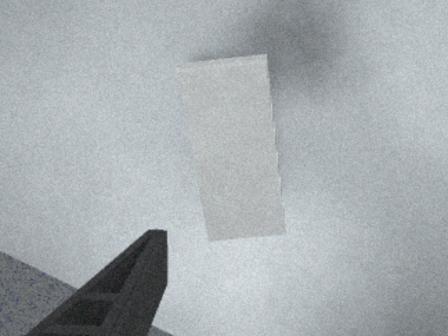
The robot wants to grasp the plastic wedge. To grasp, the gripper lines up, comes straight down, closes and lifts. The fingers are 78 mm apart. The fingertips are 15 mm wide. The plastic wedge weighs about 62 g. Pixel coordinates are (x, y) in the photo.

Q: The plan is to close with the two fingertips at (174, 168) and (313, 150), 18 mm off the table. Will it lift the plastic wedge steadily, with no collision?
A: No
